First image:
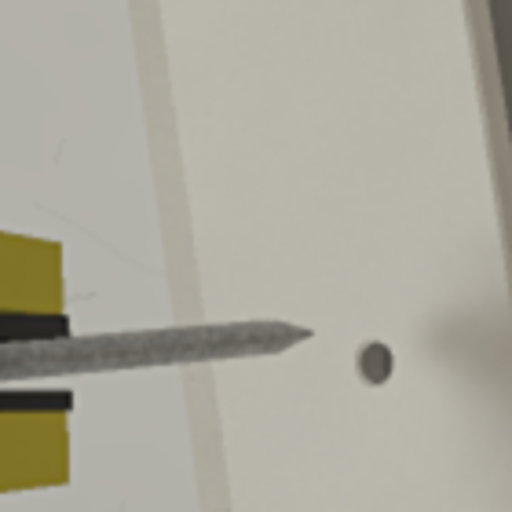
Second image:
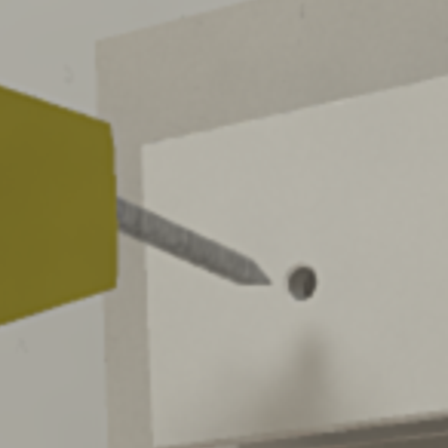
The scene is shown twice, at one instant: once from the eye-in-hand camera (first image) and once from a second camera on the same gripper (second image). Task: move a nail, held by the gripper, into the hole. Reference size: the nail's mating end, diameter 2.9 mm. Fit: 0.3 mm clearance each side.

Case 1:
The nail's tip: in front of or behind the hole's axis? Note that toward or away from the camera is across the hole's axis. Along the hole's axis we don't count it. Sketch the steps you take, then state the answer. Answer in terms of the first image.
The first image: tip at x=312, y=333, hole at x=374, y=363
The second image: tip at x=270, y=283, hole at x=300, y=283
Let g be the gap along the axis, d the offset away from the first image's camera, and s the offset downward in the first image
s ≈ -2.8 mm
In the first image it looks 5.0 mm out along the axis: 0.61 g + 0.8 d + 0.01 s = 5.0
In the second image it looks 0.6 mm across the axis (down is positive): -0.98 d + 0.18 s = 0.6
Solving: g = 9.7 mm, d = -1.1 mm
So: in front
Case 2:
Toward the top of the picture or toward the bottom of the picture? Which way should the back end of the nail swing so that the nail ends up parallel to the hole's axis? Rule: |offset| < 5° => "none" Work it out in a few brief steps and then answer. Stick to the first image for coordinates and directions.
Tip at x=312, y=333
30 mm back along its center line: x=13, y=360
If it were straight, that would be at x=52, y=343
The difference has a component of 15.7 px toward the bottom of the picture
At about 13.72 px/mm, that's 15.7 / 13.72 = 1.1 mm
Its back end leans asin(1.1 / 30) = 2° that way, so its tip points toward the top of the picture
So: none
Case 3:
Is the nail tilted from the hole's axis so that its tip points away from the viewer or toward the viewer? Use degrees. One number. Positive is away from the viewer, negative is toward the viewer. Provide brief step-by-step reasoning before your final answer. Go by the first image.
Tip at x=312, y=333
30 mm back along its center line: x=13, y=360
If it were straight, that would be at x=52, y=343
The difference has a component of 43.4 px away from the viewer
At about 9.65 px/mm, that's 43.4 / 9.65 = 4.5 mm
Its back end leans asin(4.5 / 30) = 9° that way, so its tip points toward the viewer
So: -9
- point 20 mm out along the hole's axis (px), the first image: x=222, y=371
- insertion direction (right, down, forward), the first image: [0.61, 0.01, 0.80]
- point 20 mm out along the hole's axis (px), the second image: x=187, y=259
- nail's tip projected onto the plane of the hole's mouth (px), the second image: x=322, y=293
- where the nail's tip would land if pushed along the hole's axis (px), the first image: x=383, y=330
